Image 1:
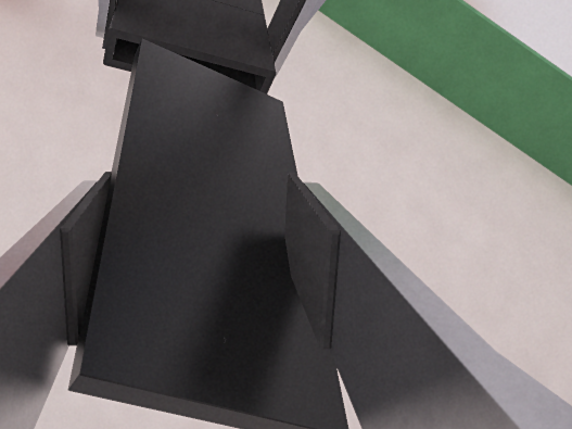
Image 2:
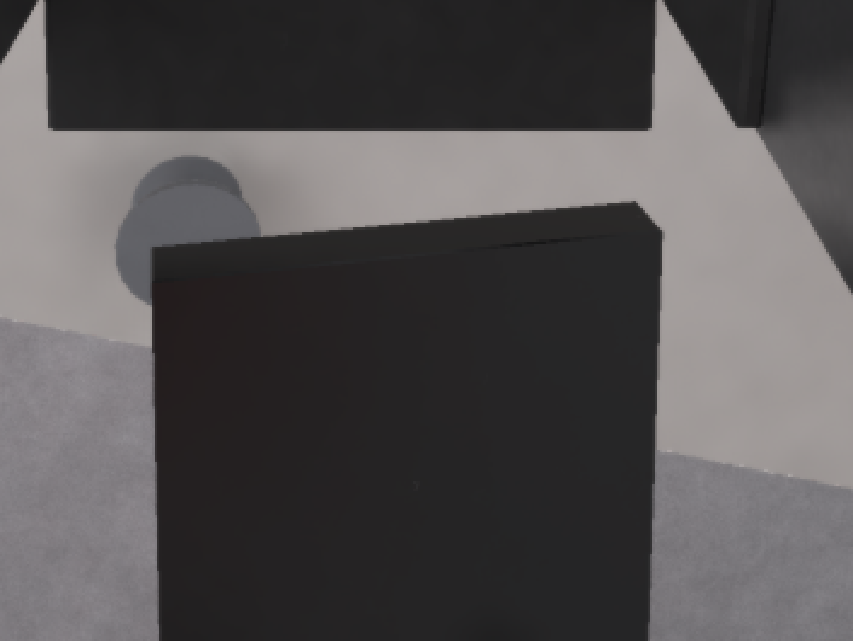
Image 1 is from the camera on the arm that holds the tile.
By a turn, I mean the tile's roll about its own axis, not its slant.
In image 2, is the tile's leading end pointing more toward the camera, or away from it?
toward
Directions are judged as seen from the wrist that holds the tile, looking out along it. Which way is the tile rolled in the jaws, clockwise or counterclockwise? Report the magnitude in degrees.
26 degrees clockwise
